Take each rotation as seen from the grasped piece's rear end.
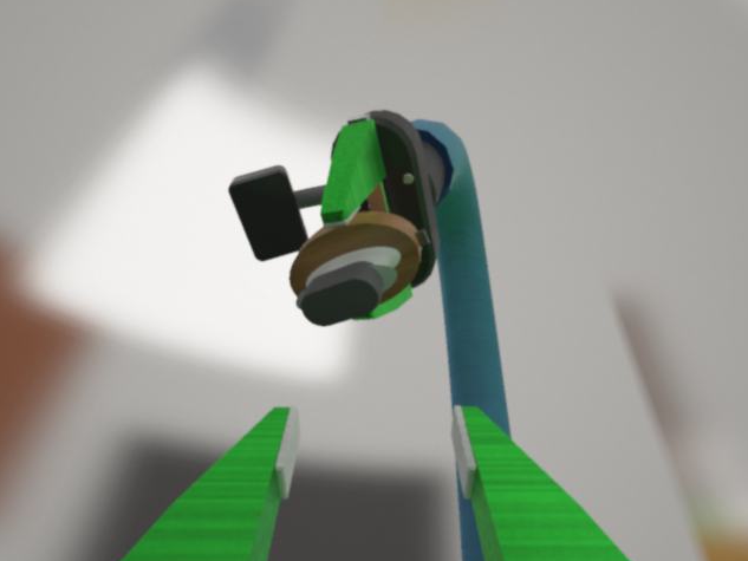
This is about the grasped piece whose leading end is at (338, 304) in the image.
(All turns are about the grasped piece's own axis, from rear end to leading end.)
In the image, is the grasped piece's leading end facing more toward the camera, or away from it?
toward
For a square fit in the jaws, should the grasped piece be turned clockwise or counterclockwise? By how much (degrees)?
counterclockwise, 12°
